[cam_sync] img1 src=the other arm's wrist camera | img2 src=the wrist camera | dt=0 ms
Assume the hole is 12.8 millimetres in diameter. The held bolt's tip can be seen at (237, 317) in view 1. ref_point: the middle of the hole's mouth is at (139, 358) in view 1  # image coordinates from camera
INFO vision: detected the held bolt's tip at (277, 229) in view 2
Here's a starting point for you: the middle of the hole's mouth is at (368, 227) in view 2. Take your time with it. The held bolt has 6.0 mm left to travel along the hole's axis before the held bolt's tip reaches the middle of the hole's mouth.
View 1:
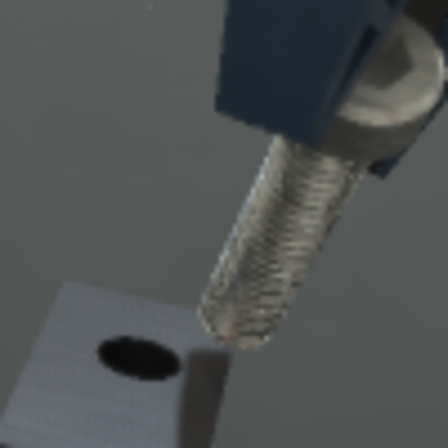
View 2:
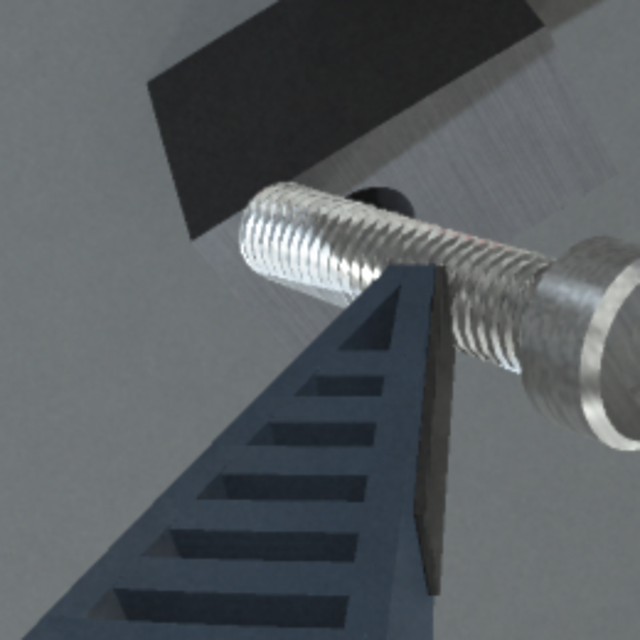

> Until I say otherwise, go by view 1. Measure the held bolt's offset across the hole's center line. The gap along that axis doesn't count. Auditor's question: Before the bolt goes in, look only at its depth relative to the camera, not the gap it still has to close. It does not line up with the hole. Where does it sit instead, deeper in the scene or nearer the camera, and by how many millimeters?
Deeper in the scene, 8 mm
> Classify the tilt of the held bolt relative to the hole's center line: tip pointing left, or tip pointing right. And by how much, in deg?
6° left
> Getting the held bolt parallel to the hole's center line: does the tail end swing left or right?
Left
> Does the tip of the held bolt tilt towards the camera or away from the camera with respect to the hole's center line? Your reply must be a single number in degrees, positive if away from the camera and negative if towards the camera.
30
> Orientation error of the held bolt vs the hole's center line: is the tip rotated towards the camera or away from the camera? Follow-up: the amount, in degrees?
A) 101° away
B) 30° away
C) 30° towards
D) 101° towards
B
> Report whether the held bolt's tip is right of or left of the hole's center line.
Right
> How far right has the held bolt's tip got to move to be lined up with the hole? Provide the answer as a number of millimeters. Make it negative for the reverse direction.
-13
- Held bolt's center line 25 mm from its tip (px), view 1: (284, 223)
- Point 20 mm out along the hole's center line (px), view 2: (416, 326)
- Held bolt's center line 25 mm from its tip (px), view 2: (407, 273)
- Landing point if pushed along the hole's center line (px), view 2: (266, 201)
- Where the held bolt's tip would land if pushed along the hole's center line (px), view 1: (227, 351)
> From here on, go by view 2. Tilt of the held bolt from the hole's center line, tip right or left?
Left
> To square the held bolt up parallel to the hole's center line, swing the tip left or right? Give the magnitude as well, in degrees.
28° right
